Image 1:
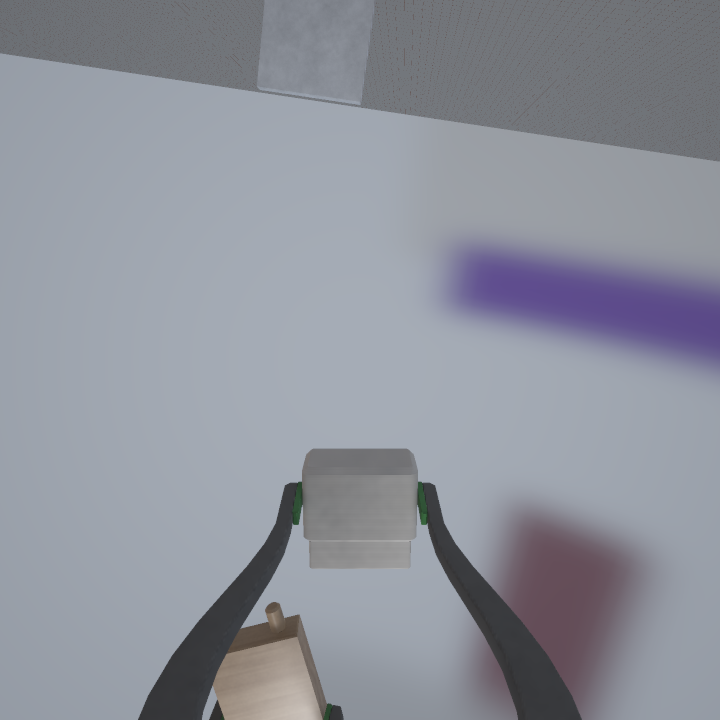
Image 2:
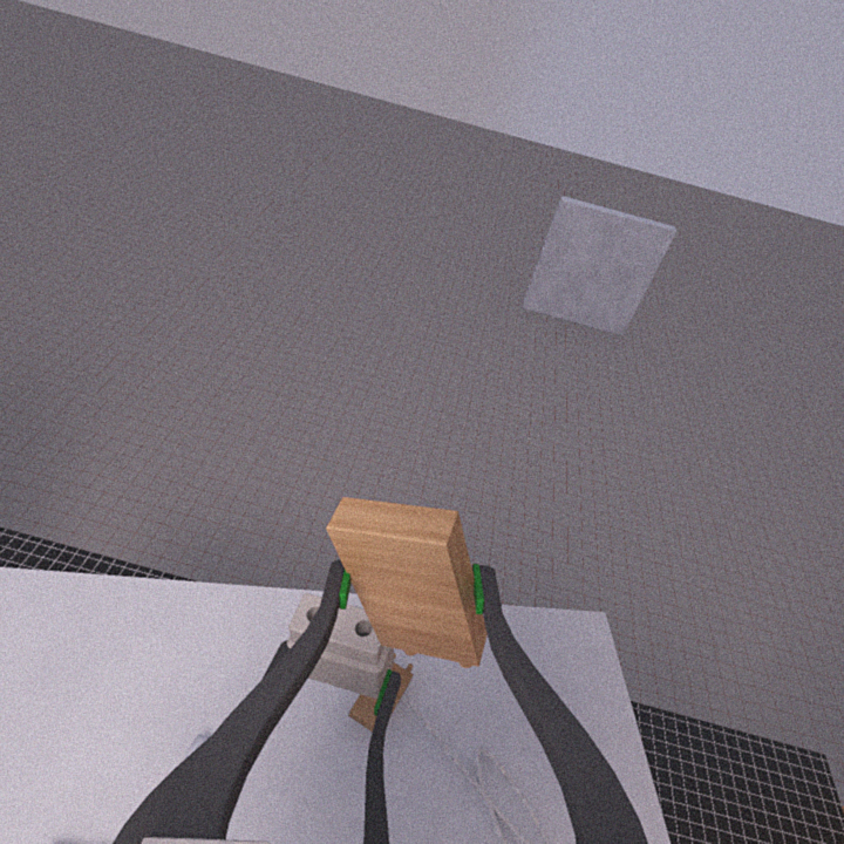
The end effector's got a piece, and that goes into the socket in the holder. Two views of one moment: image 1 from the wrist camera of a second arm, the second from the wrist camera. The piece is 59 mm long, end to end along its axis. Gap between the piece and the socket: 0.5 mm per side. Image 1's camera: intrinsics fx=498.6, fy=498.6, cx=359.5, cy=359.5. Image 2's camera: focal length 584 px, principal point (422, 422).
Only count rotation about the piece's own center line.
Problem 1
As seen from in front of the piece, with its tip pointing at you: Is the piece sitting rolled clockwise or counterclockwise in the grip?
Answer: counterclockwise
